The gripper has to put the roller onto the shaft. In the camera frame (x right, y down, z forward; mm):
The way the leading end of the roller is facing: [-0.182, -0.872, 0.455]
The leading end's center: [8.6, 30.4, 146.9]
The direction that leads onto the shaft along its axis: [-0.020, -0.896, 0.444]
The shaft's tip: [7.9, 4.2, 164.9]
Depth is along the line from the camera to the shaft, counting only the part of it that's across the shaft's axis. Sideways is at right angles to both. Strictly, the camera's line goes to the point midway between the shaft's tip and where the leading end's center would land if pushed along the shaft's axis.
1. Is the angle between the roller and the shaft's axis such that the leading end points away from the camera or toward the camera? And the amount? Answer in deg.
1 degree away
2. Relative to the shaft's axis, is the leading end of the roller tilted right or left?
left
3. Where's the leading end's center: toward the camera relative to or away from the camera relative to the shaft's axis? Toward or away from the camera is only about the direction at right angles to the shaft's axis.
toward
